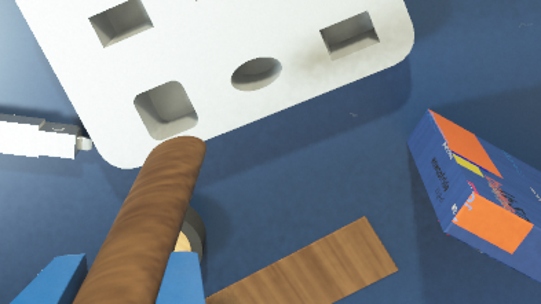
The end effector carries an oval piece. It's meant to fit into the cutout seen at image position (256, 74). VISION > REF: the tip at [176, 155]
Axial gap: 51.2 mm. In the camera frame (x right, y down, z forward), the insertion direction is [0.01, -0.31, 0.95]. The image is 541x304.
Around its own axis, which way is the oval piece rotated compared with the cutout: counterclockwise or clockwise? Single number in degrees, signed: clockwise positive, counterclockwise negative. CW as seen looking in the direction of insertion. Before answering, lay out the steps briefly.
Across its tip, its midline runs from [168, 141] to [184, 168]
Matched to the cutout, that would run from [169, 141] to [183, 168]
So it's rolled about 2° counterclockwise
Answer: -2
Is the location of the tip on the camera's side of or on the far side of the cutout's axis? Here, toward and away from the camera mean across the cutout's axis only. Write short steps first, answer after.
Tip at [176, 155], cutout at [256, 74]
Gap along the axis ≈ 51.2 mm
Pushed straight in, it lands at [198, 95]
Its miss has a component of 35.1 px away from the camera
Scale that way ≈ 2.75 px/mm
Offset = 35.1 / 2.75 = 12.8 mm
Answer: far side
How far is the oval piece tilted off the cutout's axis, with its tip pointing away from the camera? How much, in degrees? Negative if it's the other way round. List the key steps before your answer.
Tip at [176, 155]
50 mm back along its center line: [135, 252]
If it were straight, that would be at [140, 250]
The difference has a component of 3.6 px away from the camera
At about 4.1 px/mm, that's 3.6 / 4.1 = 0.9 mm
Its tail end leans asin(0.9 / 50) = 1° that way, so its tip points towards the camera
Answer: -1
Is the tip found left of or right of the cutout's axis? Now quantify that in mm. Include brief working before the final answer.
Tip at [176, 155], cutout at [256, 74]
Gap along the axis ≈ 51.2 mm
Pushed straight in, it lands at [198, 95]
Its miss has a component of 50.2 px left
Scale that way ≈ 2.91 px/mm
Offset = 50.2 / 2.91 = 17.3 mm
Answer: 17.3 mm left
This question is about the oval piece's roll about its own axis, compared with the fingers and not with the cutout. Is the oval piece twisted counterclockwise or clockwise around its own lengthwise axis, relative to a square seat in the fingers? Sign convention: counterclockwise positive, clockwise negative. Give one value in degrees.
+24
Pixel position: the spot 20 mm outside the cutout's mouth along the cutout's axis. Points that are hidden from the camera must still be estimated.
[253, 92]
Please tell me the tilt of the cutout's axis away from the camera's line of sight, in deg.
17
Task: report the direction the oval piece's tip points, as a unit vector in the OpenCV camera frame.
[0.03, -0.33, 0.95]
